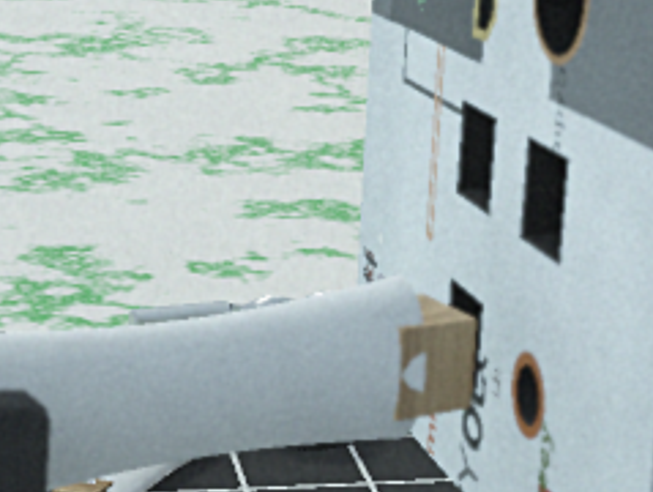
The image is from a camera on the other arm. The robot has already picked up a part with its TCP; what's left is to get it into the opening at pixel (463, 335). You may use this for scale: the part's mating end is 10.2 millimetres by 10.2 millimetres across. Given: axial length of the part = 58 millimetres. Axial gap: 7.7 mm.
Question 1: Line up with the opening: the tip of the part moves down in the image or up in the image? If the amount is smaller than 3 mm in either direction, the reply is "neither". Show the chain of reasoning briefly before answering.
Leading end at (449, 349), opening at (463, 335)
Gap along the axis ≈ 7.7 mm
Pushed straight in, it lands at (514, 346)
Its miss has a component of 12.7 px down in the image
Scale that way ≈ 8.66 px/mm
Offset = 12.7 / 8.66 = 1.5 mm
Final answer: neither
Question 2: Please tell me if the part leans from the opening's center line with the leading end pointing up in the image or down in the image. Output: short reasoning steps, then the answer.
Leading end at (449, 349)
30 mm back along its center line: (198, 388)
If it were straight, that would be at (176, 363)
The difference has a component of 24.7 px down in the image
At about 9.87 px/mm, that's 24.7 / 9.87 = 2.5 mm
Its rear end leans asin(2.5 / 30) = 5° that way, so its leading end points up in the image
Final answer: Up
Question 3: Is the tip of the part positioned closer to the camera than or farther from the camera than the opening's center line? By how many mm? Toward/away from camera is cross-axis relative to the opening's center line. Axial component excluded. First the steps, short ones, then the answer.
Leading end at (449, 349), opening at (463, 335)
Gap along the axis ≈ 7.7 mm
Pushed straight in, it lands at (514, 346)
Its miss has a component of 50.1 px closer to the camera
Scale that way ≈ 3.07 px/mm
Offset = 50.1 / 3.07 = 16.3 mm
Final answer: 16.3 mm closer
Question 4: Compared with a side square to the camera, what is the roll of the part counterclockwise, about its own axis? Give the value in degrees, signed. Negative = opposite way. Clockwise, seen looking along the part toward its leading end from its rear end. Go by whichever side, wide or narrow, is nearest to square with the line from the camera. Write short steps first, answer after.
Across its leading end, its midline runs from (446, 391) to (452, 307)
Square to the camera, that would run from (456, 393) to (442, 306)
So it's rolled about 22° clockwise
Final answer: -22
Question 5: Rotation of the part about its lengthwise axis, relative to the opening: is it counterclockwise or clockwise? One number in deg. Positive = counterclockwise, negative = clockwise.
0
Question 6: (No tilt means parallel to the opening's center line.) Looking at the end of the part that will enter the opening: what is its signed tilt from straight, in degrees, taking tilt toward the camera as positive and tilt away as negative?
-13°
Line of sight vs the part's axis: 58°
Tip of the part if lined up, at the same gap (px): (402, 338)
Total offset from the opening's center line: 16.4 mm
